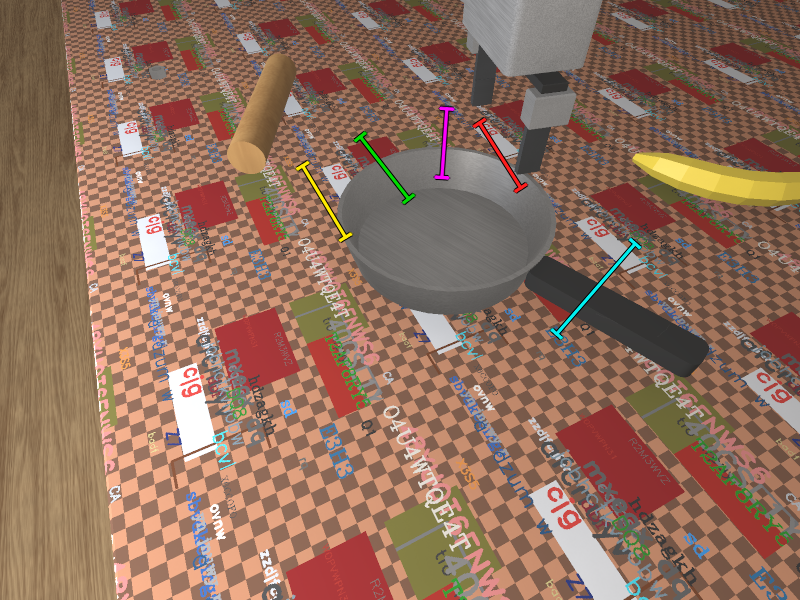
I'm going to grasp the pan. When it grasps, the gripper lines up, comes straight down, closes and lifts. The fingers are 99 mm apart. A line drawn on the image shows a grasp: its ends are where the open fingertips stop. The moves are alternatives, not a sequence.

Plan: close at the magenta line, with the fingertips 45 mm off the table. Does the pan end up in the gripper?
No

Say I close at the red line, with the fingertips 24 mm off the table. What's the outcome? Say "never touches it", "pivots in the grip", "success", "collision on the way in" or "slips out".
collision on the way in
